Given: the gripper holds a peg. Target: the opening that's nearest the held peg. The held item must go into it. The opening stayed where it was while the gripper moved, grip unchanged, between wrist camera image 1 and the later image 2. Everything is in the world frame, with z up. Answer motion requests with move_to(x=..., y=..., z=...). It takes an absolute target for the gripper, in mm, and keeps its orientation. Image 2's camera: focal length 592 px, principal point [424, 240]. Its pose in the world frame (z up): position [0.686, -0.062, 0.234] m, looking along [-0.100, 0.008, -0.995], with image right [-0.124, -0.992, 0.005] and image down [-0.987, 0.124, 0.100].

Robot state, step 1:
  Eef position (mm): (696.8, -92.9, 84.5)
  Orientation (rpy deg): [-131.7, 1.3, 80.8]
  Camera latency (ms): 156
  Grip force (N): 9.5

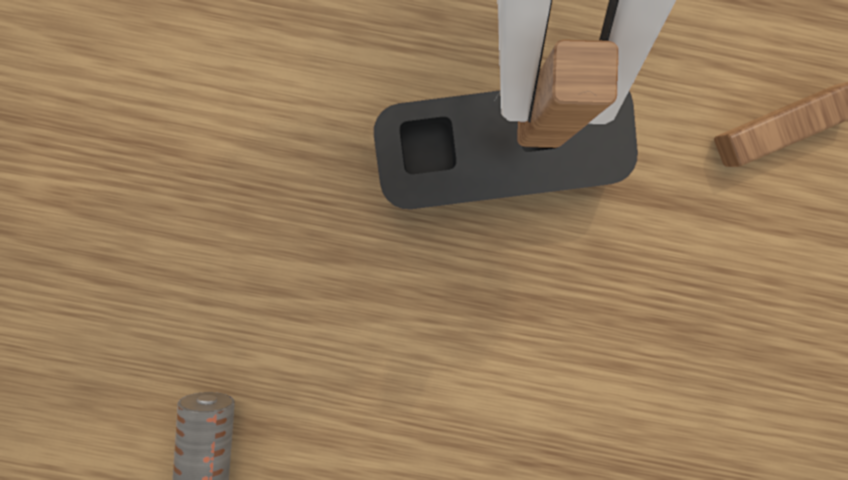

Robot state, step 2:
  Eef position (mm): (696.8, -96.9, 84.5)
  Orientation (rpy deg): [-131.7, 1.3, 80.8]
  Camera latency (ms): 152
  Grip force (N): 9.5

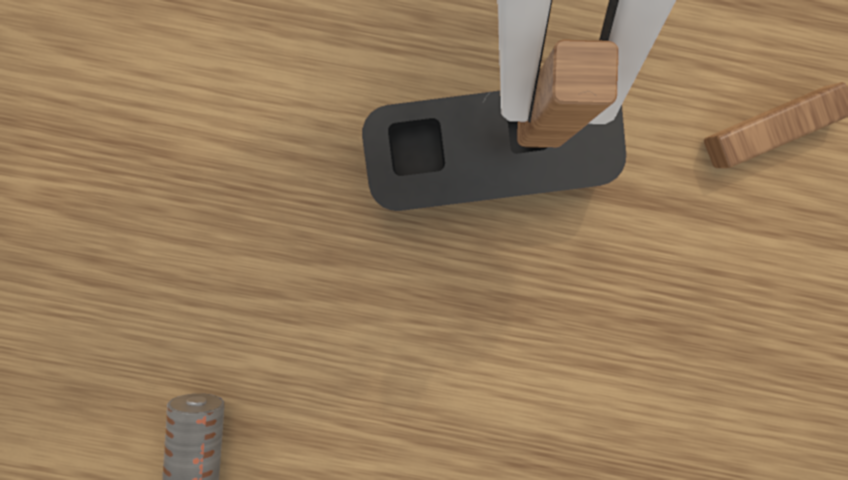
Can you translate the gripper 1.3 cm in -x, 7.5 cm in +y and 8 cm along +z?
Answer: move_to(x=683.8, y=-21.9, z=164.5)
